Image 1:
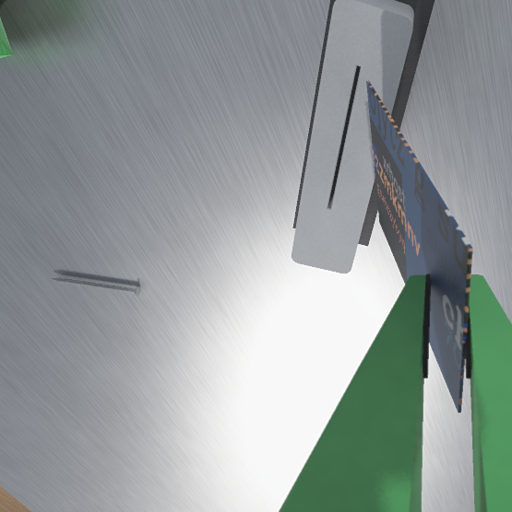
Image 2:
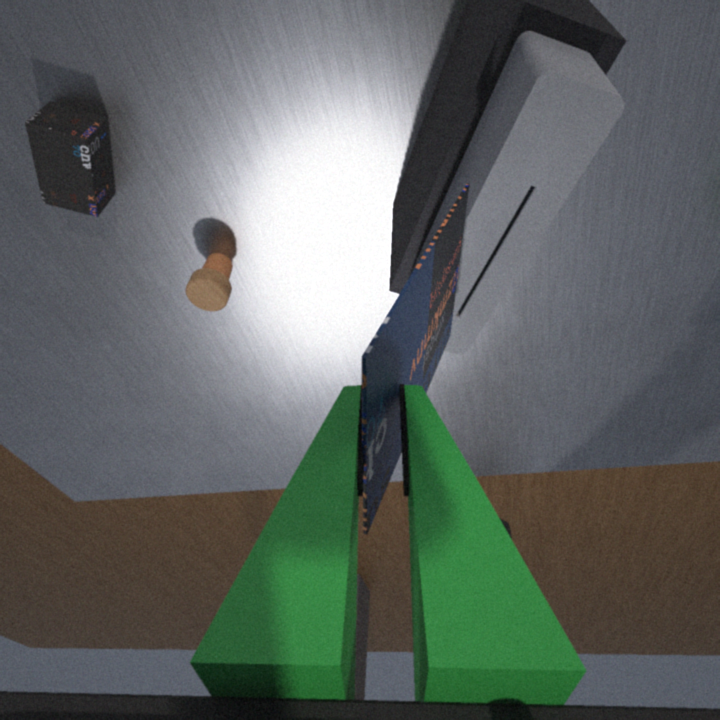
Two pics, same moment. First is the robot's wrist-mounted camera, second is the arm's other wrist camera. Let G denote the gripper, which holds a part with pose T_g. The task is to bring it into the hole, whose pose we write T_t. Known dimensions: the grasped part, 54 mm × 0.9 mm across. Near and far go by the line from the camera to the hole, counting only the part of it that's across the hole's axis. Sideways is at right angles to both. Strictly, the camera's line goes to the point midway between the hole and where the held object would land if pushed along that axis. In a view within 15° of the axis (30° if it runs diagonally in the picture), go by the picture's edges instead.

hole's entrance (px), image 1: x=342, y=143
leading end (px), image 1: x=374, y=158
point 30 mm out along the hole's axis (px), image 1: x=329, y=177
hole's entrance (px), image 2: x=491, y=259
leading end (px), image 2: x=457, y=267
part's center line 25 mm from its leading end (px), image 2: x=438, y=307
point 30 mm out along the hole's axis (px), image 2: x=501, y=319
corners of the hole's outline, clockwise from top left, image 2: x=529, y=189, x=533, y=190, x=460, y=315, x=457, y=314
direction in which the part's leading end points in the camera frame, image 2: [0.36, -0.61, 0.71]
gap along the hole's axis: 8.4 mm
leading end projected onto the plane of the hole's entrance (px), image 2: x=456, y=252
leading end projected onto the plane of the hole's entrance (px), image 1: x=376, y=150
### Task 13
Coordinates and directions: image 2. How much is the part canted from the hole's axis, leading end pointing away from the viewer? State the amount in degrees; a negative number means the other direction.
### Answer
12
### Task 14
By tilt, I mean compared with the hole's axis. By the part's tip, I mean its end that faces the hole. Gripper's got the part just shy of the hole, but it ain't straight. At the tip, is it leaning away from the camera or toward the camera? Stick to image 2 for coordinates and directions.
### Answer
Away
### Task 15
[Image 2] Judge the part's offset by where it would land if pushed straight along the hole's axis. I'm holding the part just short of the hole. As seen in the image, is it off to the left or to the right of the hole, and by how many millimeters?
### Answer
To the left, 10.9 mm
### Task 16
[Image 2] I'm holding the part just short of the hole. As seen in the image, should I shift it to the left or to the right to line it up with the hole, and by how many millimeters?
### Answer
To the right, 10.9 mm
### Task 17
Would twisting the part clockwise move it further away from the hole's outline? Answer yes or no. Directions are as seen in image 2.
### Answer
No
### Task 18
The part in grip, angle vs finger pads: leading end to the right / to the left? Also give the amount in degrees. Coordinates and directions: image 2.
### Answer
19° right
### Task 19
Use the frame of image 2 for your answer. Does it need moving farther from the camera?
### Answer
Yes.
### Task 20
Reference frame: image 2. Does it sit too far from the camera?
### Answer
No.
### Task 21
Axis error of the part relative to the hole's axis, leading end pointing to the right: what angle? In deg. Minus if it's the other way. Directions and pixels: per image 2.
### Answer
15
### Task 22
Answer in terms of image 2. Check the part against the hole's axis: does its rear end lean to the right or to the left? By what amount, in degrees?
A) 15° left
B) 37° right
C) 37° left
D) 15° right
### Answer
A
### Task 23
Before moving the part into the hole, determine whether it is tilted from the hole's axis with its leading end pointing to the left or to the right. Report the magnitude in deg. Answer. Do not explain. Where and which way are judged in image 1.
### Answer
19° left
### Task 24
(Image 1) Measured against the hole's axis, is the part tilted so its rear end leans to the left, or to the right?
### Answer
right
